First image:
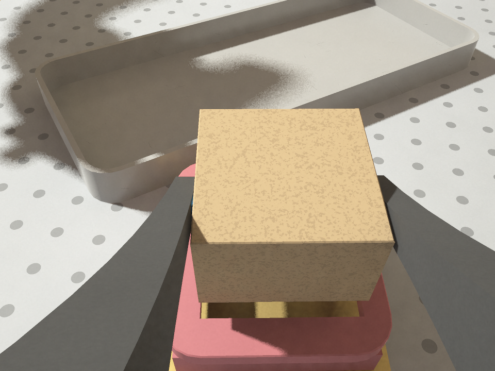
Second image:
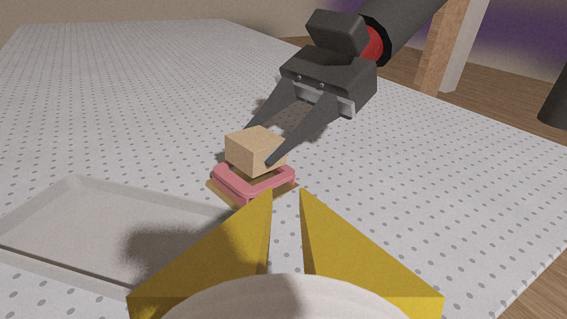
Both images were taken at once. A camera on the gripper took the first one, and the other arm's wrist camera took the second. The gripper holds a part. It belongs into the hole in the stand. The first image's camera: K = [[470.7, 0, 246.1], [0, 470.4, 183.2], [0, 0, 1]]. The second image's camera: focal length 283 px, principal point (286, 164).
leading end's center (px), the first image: (278, 232)
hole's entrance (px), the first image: (277, 247)
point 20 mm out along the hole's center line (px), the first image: (281, 210)
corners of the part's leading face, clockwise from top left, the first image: (205, 175), (343, 174), (368, 301), (198, 303)
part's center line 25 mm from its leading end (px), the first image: (284, 179)
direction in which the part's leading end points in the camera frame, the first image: [-0.01, 0.65, 0.76]
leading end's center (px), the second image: (255, 161)
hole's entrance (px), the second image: (255, 168)
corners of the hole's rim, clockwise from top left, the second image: (224, 165), (257, 153), (285, 170), (252, 186)
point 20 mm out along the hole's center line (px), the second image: (256, 152)
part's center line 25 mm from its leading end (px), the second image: (256, 141)
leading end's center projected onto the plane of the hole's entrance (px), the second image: (255, 168)
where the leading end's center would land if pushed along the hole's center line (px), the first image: (277, 247)
